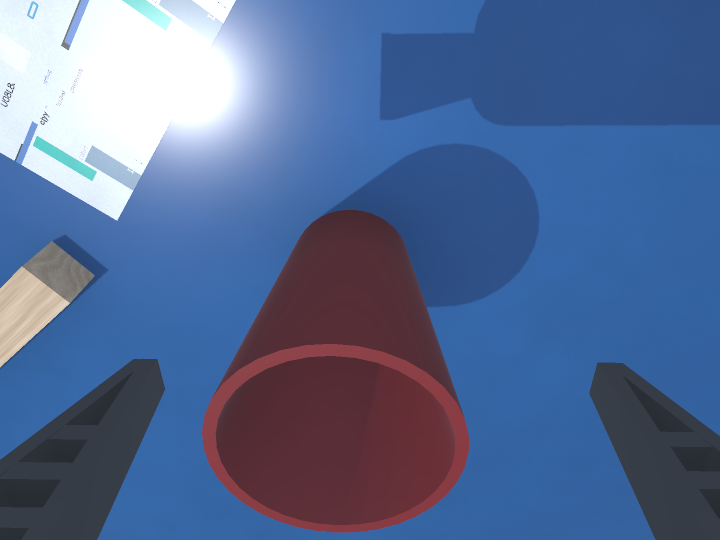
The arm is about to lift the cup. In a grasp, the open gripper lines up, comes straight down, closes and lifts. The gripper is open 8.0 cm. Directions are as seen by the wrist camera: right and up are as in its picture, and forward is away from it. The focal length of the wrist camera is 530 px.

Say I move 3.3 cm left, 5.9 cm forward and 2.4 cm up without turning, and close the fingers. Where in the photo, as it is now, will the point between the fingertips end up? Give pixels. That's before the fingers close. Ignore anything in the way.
(258, 255)

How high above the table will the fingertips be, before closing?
5.9 cm

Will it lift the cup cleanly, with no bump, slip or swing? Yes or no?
No

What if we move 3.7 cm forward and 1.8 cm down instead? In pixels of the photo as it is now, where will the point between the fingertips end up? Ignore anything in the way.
(370, 419)

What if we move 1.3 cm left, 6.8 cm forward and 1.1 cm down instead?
(327, 367)

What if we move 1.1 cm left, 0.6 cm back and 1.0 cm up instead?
(311, 328)

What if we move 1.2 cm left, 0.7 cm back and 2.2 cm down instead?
(303, 512)

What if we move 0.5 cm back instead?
(375, 381)

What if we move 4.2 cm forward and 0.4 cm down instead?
(370, 360)
